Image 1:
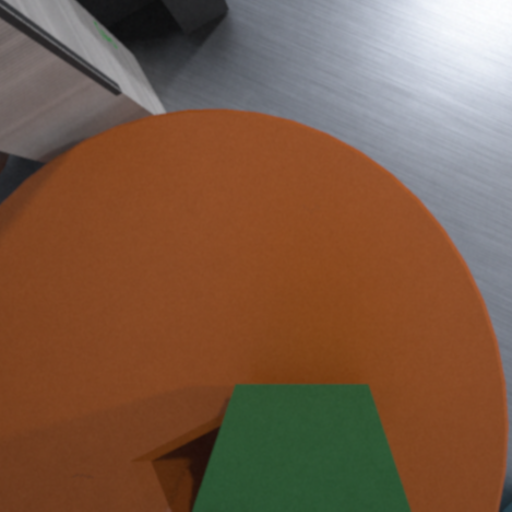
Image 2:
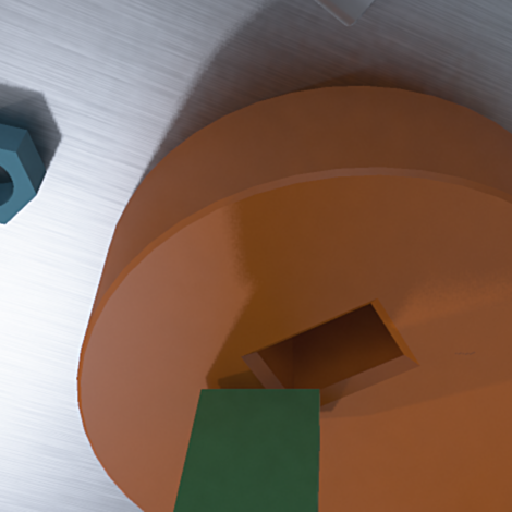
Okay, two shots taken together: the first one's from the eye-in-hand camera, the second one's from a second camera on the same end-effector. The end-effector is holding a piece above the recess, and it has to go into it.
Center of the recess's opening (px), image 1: [224, 478]
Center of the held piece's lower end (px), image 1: [301, 422]
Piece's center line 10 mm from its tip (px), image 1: [301, 464]
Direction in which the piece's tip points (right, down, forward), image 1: [0.00, 0.00, 1.00]
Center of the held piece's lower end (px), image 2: [261, 415]
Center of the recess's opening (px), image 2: [331, 361]
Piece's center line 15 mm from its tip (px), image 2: [254, 475]
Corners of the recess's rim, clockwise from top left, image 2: [256, 359], [372, 310], [405, 362], [294, 408]
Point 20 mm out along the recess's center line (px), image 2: [338, 450]
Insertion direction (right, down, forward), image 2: [-0.06, -0.53, 0.85]
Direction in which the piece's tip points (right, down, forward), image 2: [0.00, -0.42, 0.91]
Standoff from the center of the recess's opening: 2.6 mm
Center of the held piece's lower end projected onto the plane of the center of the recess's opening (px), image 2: [261, 404]
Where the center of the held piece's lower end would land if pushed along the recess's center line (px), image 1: [302, 415]
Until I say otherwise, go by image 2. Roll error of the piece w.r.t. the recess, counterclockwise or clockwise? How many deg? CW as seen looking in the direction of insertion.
27 degrees clockwise
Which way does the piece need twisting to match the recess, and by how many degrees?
Counterclockwise, 27°
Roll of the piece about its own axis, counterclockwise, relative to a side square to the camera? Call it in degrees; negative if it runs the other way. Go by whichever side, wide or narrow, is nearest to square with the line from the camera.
8
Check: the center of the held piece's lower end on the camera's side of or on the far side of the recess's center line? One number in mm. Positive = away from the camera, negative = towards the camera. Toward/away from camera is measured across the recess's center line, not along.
10.0
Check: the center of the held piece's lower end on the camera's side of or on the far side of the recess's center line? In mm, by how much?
10.0 mm to the far side
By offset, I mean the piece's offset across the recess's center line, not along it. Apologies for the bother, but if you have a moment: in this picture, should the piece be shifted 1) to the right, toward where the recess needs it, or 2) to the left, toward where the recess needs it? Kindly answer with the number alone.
1
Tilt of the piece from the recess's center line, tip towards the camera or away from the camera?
Away
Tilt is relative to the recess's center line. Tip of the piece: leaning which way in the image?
Right
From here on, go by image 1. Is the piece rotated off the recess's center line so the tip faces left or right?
Left
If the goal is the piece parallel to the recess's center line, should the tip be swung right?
Yes
